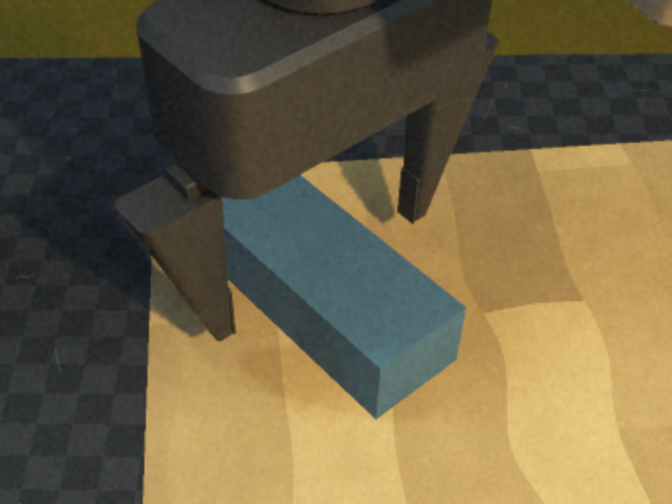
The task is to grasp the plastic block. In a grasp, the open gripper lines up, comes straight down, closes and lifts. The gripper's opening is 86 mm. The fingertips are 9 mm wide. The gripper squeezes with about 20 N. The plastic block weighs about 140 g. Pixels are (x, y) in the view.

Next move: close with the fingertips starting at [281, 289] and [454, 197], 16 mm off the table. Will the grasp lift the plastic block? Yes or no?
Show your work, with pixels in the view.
Way in: a finger hits the plastic block at [284, 271].
Answer: No
